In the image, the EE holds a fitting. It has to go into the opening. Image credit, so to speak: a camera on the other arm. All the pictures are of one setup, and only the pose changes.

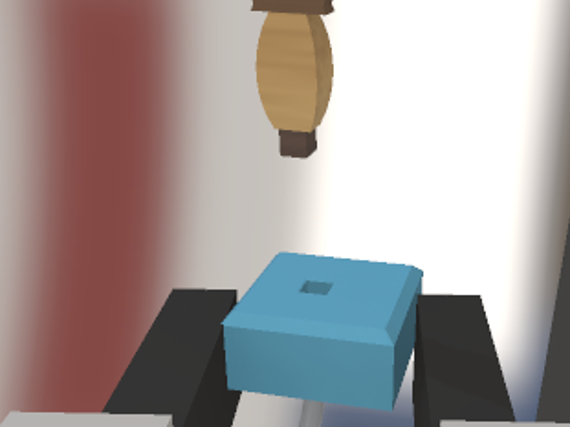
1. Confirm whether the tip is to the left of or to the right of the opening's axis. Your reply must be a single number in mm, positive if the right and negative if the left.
-2.6
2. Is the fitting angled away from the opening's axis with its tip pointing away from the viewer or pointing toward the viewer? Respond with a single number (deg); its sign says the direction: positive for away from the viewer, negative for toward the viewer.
1.2
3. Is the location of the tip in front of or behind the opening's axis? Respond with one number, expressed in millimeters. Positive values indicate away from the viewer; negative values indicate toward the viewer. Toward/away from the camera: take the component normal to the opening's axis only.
3.4
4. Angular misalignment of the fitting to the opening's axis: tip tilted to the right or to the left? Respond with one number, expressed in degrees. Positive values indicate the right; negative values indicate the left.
0.4
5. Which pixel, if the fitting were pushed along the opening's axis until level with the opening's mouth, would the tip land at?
(302, 279)
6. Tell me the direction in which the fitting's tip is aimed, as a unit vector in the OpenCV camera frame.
[-0.01, 0.88, 0.48]
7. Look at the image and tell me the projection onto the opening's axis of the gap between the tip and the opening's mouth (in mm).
26.0

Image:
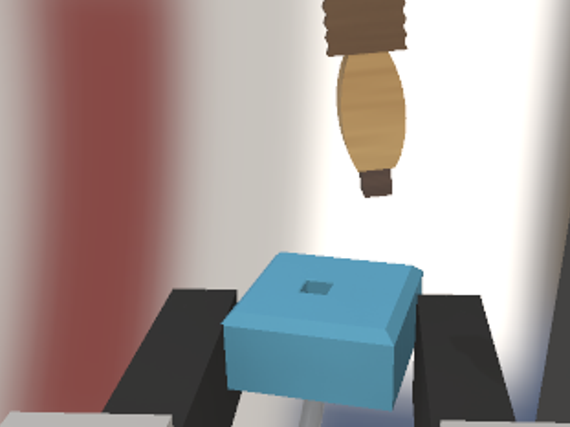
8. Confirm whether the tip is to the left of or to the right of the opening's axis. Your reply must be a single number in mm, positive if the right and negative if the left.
11.5
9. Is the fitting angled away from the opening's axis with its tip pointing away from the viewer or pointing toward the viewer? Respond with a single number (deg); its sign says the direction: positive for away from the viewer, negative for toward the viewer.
-2.2
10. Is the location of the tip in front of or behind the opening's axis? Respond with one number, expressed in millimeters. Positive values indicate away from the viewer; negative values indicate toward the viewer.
-1.6
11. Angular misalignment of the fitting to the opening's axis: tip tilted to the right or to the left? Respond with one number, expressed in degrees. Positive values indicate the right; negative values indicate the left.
4.4
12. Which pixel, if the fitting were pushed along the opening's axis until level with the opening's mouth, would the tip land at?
(375, 290)
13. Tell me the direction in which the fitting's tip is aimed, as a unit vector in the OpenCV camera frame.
[0.07, 0.90, 0.43]
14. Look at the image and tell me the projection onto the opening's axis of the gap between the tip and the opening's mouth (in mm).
20.1

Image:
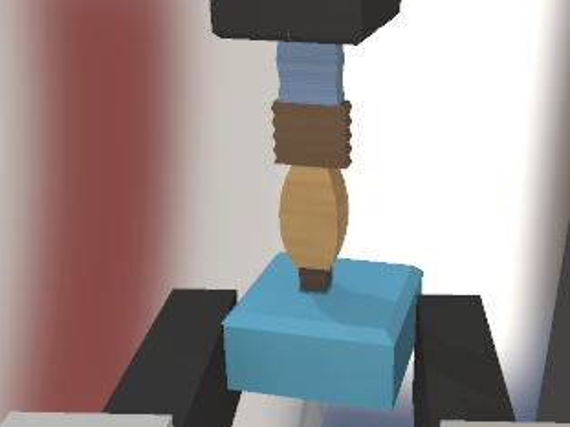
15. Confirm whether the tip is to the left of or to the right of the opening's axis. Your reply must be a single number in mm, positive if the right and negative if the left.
0.0
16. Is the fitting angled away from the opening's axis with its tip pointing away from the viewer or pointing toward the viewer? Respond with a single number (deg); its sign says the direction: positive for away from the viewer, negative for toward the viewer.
0.0
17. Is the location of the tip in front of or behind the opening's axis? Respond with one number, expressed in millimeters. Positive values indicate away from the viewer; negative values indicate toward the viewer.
0.0
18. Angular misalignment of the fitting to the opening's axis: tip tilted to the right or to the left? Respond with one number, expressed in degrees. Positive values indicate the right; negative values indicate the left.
0.0
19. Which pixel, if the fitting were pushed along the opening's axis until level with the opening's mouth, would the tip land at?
(316, 286)
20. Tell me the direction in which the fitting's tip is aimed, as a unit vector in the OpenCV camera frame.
[-0.01, 0.89, 0.46]
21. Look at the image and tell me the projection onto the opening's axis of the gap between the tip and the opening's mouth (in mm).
0.1

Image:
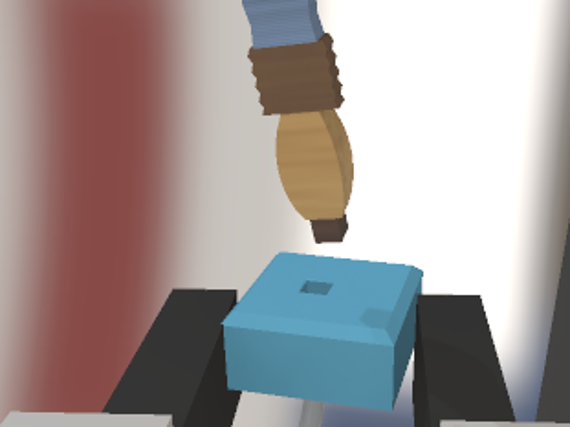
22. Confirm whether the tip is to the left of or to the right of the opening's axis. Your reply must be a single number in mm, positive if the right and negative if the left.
3.2
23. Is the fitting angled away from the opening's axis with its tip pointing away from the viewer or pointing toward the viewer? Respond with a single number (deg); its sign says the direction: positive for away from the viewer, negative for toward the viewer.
4.7
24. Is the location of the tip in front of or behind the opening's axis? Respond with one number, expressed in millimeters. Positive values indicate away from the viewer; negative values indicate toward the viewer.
-3.0
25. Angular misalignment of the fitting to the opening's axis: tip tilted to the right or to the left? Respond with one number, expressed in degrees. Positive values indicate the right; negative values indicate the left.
10.4
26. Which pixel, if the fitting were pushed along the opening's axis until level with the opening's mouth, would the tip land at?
(333, 293)
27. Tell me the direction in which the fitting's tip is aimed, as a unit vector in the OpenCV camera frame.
[0.16, 0.83, 0.53]
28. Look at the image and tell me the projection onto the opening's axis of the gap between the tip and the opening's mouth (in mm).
12.0
